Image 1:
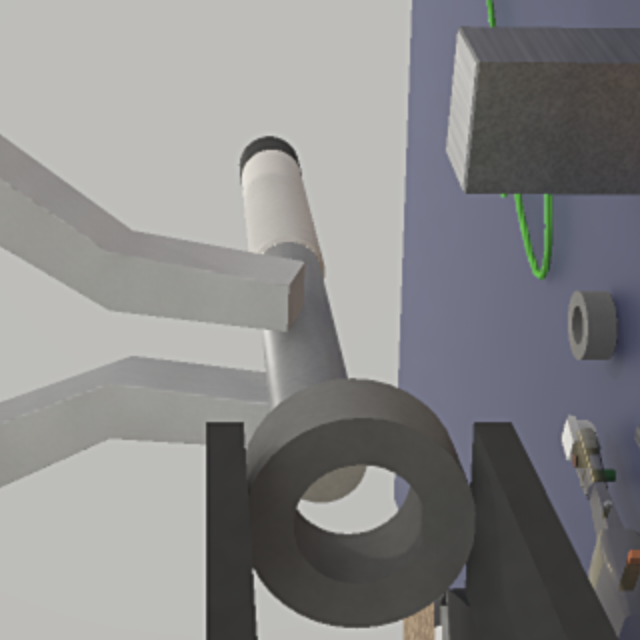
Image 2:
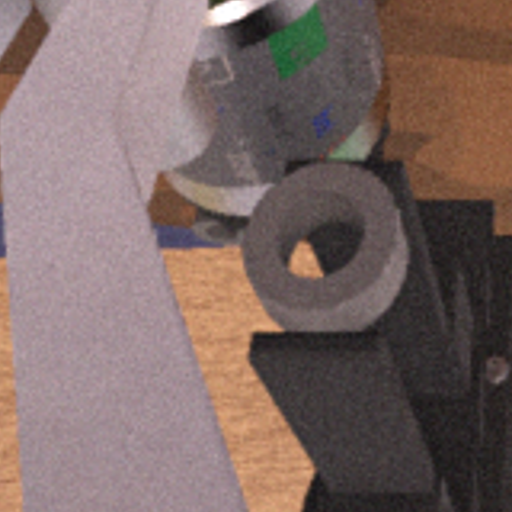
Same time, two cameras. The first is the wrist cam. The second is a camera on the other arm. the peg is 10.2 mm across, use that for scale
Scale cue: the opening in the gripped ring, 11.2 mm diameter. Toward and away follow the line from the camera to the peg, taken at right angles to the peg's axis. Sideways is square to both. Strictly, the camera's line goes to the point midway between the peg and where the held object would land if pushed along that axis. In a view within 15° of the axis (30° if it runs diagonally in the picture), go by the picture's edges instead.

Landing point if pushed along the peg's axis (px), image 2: (275, 125)
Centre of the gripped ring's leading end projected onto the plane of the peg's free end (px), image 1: (325, 364)
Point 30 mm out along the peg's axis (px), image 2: (235, 246)
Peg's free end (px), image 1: (321, 461)
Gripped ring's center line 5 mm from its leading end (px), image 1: (355, 505)
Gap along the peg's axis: 27 mm
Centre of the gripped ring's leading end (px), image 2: (320, 233)

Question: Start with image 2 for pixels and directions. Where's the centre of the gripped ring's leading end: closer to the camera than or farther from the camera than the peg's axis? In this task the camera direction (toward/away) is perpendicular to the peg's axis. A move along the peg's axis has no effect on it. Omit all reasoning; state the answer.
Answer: Closer
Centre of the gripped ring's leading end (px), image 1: (349, 478)

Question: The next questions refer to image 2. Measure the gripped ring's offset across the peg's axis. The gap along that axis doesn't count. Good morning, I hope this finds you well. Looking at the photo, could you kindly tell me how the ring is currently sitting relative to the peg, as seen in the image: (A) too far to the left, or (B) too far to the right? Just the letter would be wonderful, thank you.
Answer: B

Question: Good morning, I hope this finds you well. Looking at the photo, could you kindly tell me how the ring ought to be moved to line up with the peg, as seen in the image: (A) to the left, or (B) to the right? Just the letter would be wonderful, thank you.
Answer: A
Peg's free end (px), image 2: (171, 126)

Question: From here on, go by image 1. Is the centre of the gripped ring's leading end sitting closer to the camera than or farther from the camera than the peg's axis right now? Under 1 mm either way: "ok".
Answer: Closer

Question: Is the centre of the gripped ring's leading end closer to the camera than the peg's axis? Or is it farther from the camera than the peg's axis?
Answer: Closer

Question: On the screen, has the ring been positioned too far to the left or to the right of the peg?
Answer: It has been positioned too far to the right.

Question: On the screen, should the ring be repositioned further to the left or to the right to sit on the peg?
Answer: It should be repositioned further to the left.
